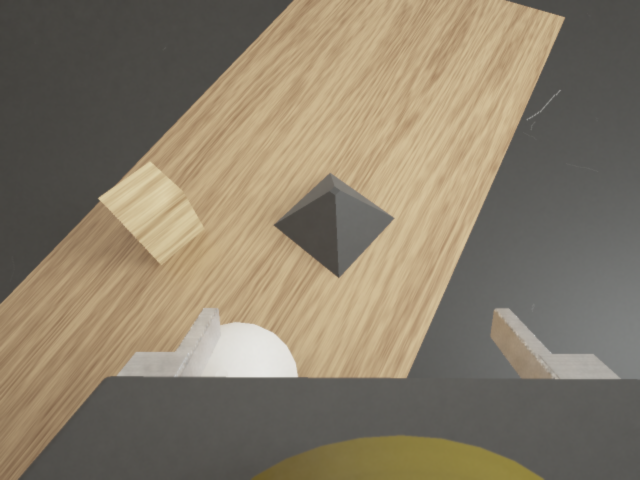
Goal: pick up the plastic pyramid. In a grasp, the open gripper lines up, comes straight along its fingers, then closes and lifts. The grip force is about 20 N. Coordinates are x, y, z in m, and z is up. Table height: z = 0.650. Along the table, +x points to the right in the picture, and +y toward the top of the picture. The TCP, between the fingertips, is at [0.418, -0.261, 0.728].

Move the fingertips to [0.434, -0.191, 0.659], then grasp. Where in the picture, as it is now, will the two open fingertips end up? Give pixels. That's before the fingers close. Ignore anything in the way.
[286, 240] and [453, 239]

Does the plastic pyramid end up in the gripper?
No
